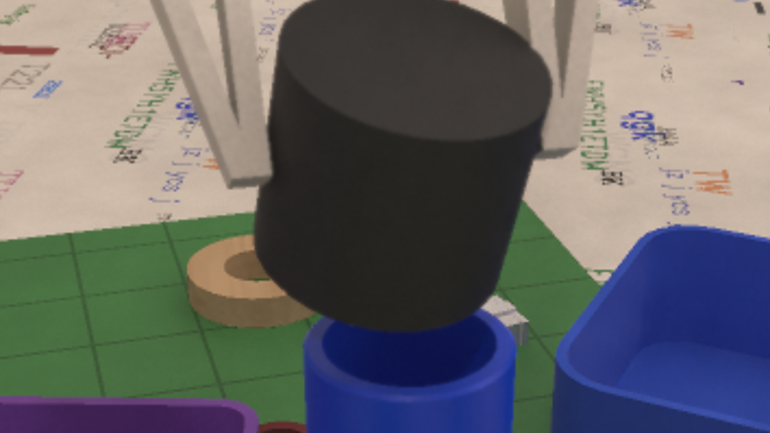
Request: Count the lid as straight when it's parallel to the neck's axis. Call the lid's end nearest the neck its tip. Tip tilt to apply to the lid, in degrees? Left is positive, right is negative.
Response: -10°
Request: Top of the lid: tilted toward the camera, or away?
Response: Toward
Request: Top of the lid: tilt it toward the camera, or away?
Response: Away
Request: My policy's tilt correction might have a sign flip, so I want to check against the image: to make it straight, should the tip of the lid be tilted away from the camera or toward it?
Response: The tip should be tilted toward the camera.
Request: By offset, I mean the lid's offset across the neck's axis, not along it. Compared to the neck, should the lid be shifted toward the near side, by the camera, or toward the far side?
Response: Toward the near side, 1.0 mm.
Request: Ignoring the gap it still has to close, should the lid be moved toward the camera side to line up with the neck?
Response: Yes
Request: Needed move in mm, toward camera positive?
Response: 1.0 mm
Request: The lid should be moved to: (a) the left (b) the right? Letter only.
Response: b
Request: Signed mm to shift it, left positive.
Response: -4.4 mm
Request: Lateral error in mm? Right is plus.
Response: -4.4 mm
